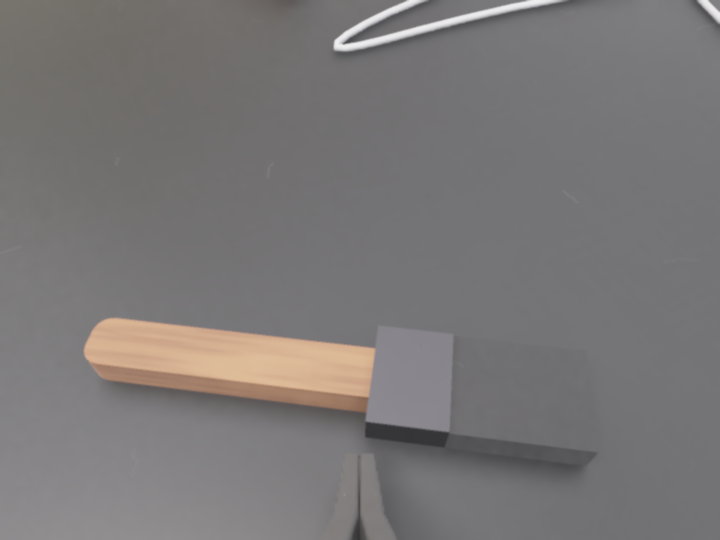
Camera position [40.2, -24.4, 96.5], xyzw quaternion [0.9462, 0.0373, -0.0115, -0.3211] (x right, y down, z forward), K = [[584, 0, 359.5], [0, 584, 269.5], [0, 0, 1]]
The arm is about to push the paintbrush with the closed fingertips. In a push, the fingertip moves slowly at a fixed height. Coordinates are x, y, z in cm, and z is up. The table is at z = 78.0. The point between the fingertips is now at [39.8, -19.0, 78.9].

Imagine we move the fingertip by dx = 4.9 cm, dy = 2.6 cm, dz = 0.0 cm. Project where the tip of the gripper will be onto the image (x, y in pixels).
[519, 418]

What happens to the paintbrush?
It slides, and turns counterclockwise by about 5° (seen from above).
